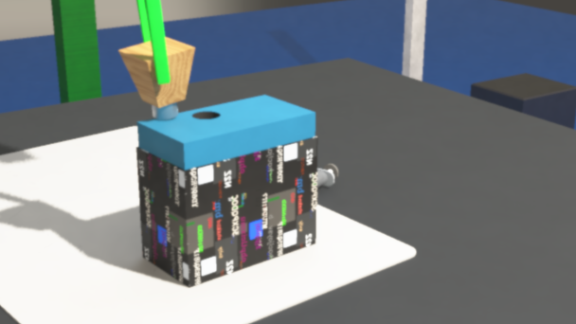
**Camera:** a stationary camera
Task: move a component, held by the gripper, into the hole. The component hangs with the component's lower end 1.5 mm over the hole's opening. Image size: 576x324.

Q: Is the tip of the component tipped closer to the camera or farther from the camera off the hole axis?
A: farther
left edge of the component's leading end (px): (154, 116)

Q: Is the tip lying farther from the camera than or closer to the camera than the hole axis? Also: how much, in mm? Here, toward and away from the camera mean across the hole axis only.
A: Can't tell exactly from this view: somewhere between 9.0 mm closer and 1.0 mm farther. A closer look or another angle would help.
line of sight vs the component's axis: 68.8°
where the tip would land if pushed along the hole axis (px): (166, 117)
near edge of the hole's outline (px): (206, 119)

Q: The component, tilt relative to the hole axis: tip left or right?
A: right

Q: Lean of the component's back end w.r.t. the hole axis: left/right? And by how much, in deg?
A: 4.8° left
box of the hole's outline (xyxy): [192, 111, 220, 119]
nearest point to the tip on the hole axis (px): (206, 113)
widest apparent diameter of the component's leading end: 24 px
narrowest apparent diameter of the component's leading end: 9 px
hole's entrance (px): (206, 115)
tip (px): (165, 115)

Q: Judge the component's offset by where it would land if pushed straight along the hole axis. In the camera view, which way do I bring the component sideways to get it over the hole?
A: To the right

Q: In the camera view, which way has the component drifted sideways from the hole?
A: To the left
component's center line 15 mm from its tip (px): (163, 94)
